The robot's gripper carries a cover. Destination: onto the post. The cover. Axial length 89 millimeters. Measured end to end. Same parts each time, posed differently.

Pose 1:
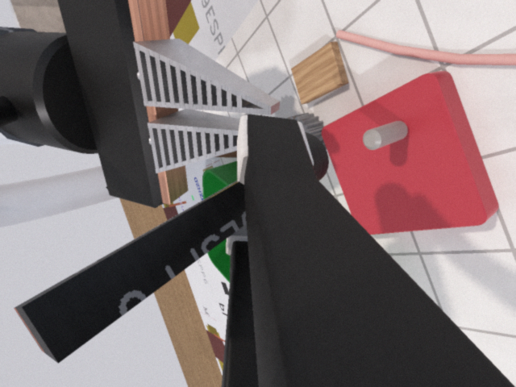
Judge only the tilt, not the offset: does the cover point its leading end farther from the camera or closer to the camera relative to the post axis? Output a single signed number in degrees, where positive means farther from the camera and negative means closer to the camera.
11
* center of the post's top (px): (369, 140)
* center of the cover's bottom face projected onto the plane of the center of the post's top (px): (366, 137)

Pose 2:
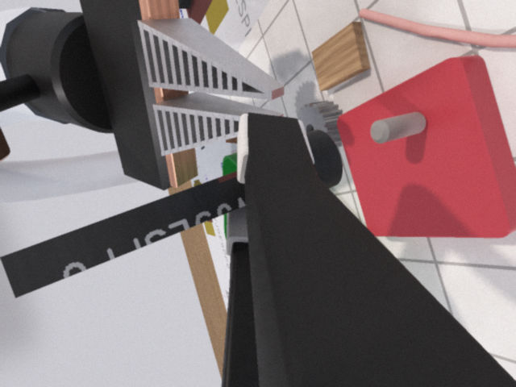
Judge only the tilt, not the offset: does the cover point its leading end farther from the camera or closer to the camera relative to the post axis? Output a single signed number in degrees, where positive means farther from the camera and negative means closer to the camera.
-9
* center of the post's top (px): (376, 132)
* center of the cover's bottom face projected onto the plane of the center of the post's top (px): (387, 141)

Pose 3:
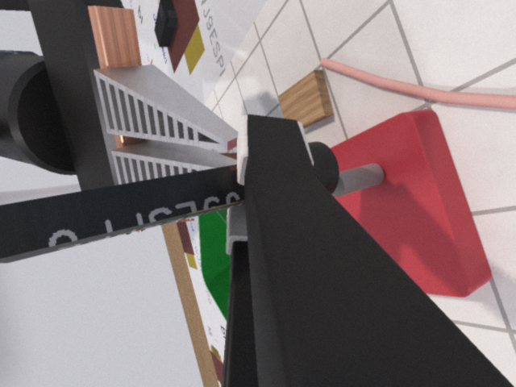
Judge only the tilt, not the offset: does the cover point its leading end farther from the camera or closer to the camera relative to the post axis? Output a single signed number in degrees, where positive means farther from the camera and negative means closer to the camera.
2
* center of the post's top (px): (332, 186)
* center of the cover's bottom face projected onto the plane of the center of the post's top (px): (335, 165)

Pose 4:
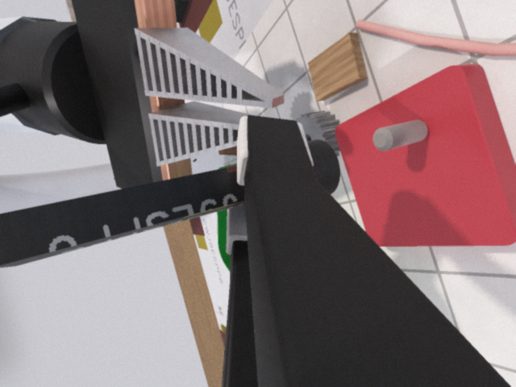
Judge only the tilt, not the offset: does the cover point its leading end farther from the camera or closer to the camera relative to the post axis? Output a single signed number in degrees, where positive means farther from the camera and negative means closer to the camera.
-1
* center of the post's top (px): (379, 140)
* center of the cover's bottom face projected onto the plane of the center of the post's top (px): (376, 152)

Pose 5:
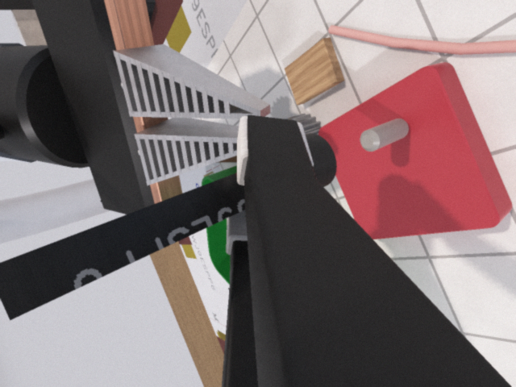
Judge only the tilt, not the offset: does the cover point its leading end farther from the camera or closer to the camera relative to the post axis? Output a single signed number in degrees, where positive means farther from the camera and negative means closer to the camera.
1
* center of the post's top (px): (367, 141)
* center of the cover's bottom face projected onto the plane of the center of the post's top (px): (364, 140)

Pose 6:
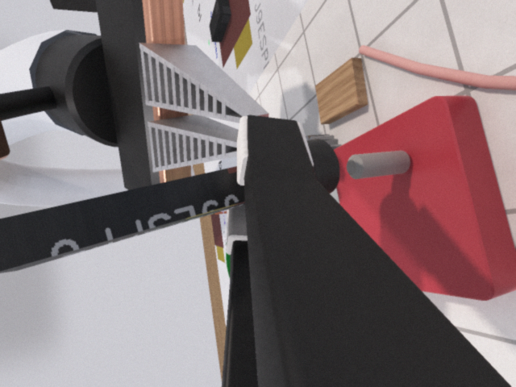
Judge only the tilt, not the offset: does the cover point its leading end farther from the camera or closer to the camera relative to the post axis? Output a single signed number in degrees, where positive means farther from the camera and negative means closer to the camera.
7
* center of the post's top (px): (351, 167)
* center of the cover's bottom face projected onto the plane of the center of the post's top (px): (351, 163)

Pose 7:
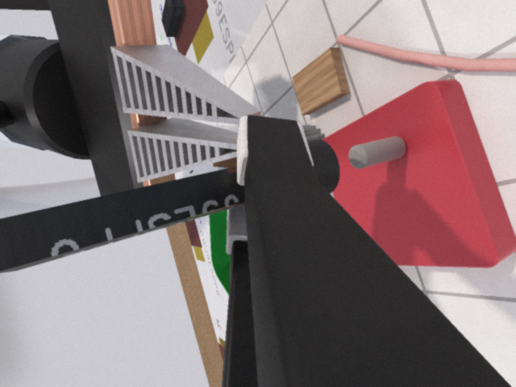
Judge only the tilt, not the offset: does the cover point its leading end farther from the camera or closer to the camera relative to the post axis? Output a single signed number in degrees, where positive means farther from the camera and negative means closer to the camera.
0
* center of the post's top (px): (354, 158)
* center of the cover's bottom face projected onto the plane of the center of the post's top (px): (354, 158)

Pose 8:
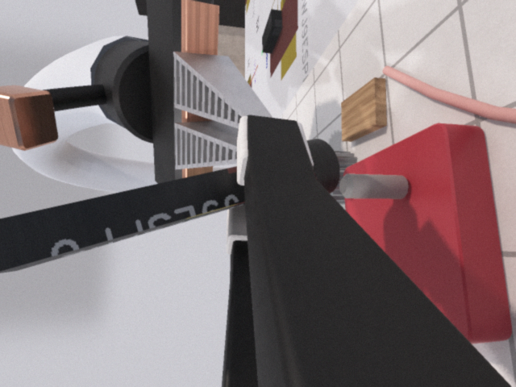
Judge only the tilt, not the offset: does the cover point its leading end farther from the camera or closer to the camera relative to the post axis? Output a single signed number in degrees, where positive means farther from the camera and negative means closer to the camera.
17
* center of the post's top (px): (343, 186)
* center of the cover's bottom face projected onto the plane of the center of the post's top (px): (347, 167)
